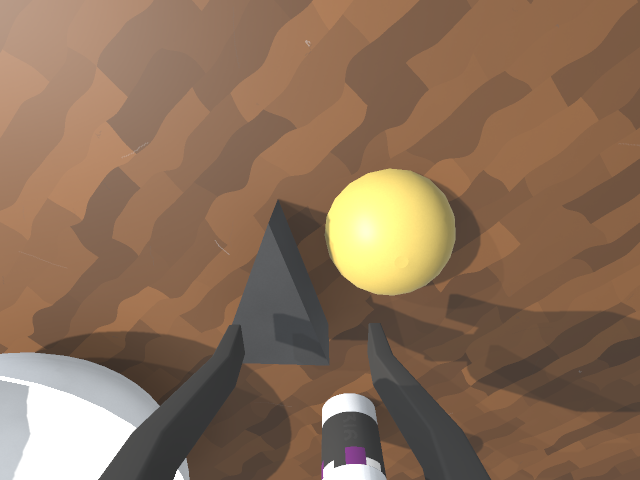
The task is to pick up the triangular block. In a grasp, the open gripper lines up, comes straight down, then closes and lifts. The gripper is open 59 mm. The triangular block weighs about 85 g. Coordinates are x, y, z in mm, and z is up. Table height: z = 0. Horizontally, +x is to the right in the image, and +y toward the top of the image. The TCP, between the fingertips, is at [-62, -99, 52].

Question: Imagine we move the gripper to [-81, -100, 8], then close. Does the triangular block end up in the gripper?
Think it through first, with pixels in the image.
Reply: Open fingertips: [227, 289] and [326, 288]
Their height above the table: 8 mm
Way in: clear.
The fingers overlap it by 28 mm from their tips.
Width at the pads: 45 mm
Once gripped, the pads press on it about 20° from head-on.
Weight: about 85 g
Center of mass: [276, 303], 3 mm horizontally from the middle of where it's gripped
The pads can hold that.
Answer: Yes

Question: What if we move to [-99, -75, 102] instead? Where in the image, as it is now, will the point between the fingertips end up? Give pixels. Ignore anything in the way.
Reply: [172, 393]

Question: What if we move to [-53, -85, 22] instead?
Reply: [325, 280]

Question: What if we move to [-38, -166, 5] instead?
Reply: [345, 368]

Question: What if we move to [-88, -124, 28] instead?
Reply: [262, 343]

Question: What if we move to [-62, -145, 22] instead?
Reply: [309, 362]

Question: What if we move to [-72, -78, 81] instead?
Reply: [272, 350]
